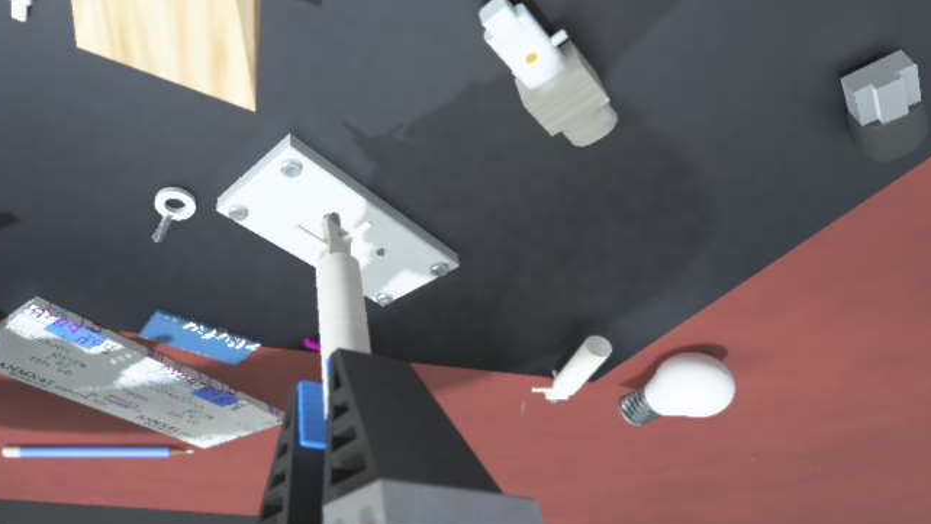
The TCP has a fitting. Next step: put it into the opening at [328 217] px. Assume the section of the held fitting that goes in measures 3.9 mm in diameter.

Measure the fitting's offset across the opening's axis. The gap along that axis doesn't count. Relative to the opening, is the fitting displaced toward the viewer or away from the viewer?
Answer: Toward the viewer

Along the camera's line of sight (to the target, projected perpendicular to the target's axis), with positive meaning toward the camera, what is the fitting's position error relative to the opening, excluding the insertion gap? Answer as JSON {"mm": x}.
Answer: {"mm": 32.8}

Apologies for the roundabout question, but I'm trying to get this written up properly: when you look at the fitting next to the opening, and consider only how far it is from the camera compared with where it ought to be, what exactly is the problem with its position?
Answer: It's too close to the camera

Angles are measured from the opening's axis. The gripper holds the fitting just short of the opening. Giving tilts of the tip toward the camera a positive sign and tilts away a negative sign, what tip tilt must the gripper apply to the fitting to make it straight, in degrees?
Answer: +2°

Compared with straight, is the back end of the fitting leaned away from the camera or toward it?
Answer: Toward the camera

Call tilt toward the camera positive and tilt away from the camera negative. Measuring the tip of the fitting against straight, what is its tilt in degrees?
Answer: -2°

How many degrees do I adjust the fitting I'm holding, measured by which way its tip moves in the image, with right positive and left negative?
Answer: 2°

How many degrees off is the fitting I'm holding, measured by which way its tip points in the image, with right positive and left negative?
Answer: -2°

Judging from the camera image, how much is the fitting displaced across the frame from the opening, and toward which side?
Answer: 1.3 mm toward the right

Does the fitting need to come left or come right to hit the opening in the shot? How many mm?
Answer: Left, 1.3 mm
